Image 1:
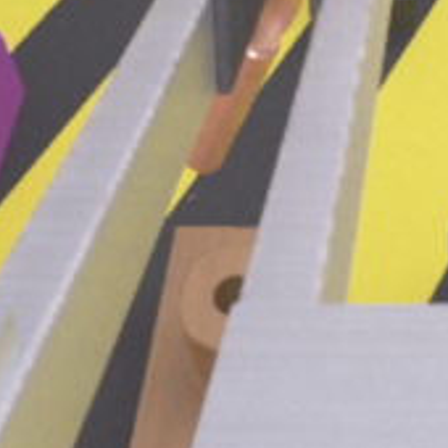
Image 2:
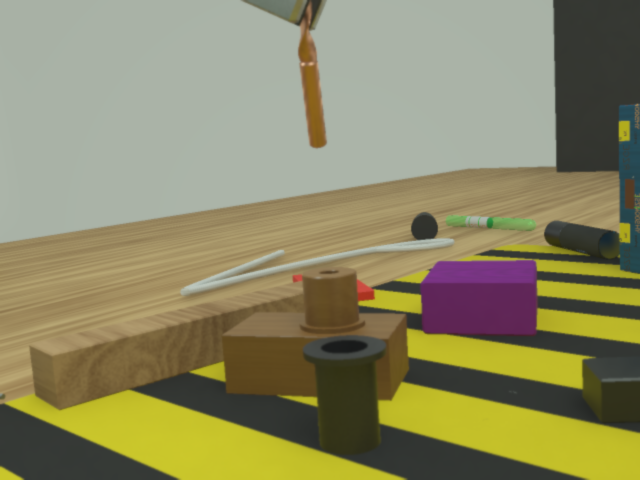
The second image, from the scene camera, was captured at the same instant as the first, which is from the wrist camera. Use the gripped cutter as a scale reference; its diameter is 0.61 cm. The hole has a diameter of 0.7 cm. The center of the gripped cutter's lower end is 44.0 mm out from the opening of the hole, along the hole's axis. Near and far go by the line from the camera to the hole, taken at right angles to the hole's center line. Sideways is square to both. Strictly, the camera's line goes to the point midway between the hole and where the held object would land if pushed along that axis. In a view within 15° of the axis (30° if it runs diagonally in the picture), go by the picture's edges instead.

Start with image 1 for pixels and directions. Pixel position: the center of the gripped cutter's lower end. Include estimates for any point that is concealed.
(201, 157)
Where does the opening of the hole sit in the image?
(233, 294)
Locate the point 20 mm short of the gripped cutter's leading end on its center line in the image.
(240, 78)
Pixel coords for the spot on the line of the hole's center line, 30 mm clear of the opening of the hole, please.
(210, 202)
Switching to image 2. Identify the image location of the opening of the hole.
(329, 271)
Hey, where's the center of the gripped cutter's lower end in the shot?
(318, 145)
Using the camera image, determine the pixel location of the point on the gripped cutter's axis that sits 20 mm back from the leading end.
(311, 89)
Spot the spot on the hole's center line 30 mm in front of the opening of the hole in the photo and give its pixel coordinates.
(323, 186)
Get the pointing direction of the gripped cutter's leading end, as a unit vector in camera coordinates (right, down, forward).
[0.11, 0.85, 0.52]
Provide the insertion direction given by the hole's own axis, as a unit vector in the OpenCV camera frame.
[0.06, 0.99, 0.14]
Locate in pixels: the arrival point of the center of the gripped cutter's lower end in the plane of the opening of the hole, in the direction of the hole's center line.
(326, 272)
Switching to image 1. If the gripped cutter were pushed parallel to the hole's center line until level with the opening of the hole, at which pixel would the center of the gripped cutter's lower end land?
(236, 298)
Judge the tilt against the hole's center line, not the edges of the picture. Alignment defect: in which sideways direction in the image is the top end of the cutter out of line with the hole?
Right
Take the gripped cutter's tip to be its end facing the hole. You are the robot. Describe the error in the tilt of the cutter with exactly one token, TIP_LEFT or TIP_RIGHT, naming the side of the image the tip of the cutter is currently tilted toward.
TIP_LEFT
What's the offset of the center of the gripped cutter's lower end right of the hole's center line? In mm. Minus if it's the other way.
0.3
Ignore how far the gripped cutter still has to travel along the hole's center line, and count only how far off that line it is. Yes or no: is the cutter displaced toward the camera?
Yes
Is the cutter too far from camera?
No
